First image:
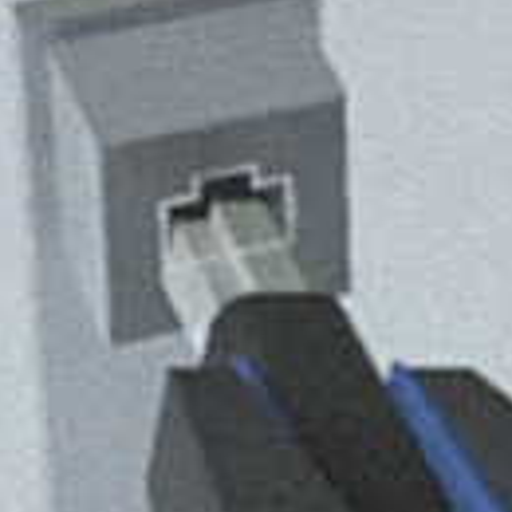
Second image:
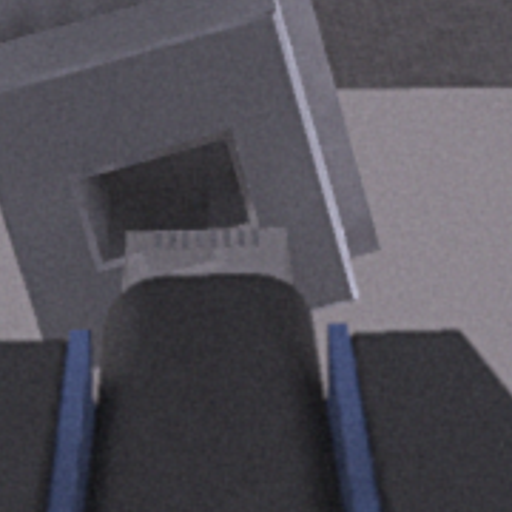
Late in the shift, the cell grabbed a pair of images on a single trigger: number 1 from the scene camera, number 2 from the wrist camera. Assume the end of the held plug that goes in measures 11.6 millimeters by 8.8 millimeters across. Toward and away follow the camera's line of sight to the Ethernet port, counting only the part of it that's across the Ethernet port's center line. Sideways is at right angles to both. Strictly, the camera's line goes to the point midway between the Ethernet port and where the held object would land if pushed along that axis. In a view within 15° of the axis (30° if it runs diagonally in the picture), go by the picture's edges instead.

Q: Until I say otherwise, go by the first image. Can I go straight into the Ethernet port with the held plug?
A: No. Roll the held plug 15° anticlockwise, as seen from its rear end. Move the held plug 1.3 mm to the right and 4.1 mm further from the camera. Then guide it straight in.
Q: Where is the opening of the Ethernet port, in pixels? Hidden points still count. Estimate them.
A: (227, 222)
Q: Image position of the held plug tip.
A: (226, 250)
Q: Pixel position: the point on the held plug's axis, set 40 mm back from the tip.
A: (355, 503)
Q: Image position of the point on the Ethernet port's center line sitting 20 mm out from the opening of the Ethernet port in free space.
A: (288, 345)
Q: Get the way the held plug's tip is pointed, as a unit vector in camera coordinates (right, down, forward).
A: [-0.31, -0.43, 0.85]
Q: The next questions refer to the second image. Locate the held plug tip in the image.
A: (207, 270)
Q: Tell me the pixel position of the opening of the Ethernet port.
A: (163, 201)
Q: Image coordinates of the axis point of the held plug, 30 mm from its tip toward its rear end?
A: (212, 459)
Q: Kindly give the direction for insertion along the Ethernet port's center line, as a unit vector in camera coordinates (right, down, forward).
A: [0.00, -0.22, 0.98]
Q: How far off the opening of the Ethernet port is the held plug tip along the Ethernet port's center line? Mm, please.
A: 8.6 mm
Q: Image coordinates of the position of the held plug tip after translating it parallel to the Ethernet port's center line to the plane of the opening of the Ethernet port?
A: (207, 233)
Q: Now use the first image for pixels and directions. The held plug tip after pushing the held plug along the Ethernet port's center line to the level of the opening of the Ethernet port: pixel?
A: (200, 199)
